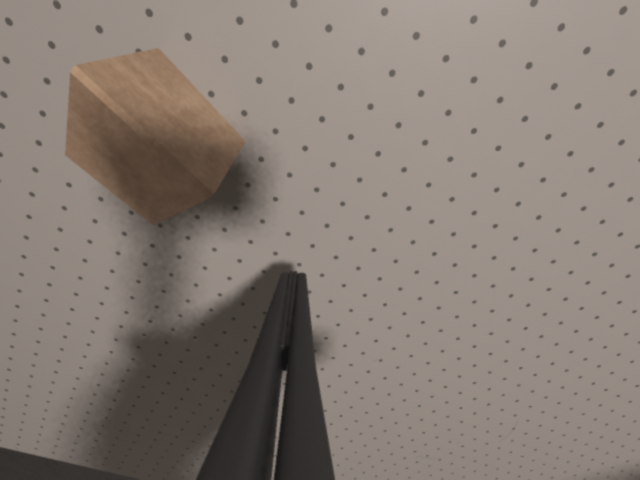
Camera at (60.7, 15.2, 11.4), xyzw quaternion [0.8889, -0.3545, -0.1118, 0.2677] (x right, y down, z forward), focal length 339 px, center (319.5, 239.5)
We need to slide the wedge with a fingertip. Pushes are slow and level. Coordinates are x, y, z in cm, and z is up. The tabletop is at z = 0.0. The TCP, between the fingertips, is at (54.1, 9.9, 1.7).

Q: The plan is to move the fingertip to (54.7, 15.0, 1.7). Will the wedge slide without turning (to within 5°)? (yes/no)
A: yes
